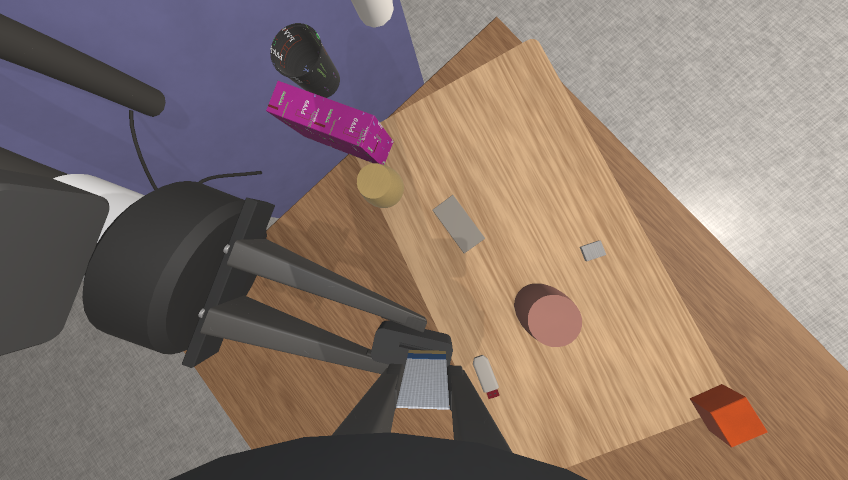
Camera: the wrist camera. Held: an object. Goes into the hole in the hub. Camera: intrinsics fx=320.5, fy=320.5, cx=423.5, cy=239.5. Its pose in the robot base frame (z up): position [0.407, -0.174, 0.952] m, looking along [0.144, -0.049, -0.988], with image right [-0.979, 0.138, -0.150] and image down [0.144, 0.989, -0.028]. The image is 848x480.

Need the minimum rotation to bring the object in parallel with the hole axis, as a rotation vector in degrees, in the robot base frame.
[2, -1, 0]

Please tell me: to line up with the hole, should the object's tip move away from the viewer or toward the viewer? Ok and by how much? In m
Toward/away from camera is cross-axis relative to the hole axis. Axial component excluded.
0.000 m

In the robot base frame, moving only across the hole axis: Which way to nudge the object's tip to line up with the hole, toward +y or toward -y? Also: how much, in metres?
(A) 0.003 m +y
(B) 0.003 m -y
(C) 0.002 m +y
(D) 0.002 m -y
D

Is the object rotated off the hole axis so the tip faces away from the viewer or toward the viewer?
Toward

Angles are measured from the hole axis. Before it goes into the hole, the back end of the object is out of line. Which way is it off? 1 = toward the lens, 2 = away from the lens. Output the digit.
2

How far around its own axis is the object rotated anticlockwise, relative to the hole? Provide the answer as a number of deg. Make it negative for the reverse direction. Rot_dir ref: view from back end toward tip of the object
12
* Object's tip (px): [427, 351]
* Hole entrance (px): [418, 349]
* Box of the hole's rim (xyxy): [398, 342, 437, 355]
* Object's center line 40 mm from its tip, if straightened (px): [424, 388]
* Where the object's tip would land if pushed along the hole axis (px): [427, 351]
